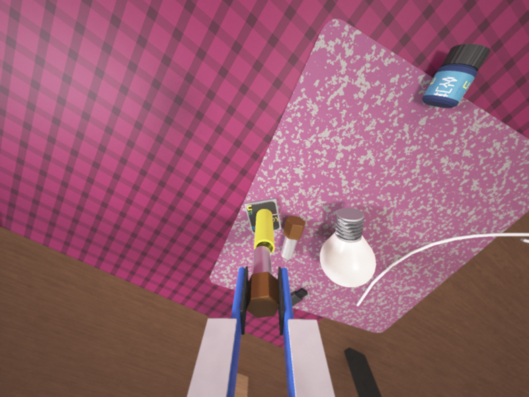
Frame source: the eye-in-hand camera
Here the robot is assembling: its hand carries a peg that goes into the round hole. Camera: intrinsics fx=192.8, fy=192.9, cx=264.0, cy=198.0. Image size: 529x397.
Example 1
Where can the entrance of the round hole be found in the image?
(264, 248)
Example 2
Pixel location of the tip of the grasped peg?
(261, 252)
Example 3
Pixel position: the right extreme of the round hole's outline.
(273, 248)
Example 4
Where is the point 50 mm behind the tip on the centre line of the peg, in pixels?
(262, 306)
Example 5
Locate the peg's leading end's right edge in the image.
(269, 251)
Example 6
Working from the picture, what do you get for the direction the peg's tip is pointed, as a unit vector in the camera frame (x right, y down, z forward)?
[-0.02, -0.44, 0.90]
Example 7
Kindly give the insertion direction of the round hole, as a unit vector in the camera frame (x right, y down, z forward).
[0.00, -0.44, 0.90]
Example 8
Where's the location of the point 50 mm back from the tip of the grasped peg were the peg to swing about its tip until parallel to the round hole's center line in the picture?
(261, 306)
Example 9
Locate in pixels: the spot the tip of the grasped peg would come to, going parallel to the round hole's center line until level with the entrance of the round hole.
(262, 249)
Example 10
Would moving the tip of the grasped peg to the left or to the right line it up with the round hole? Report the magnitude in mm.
Right, 2.1 mm
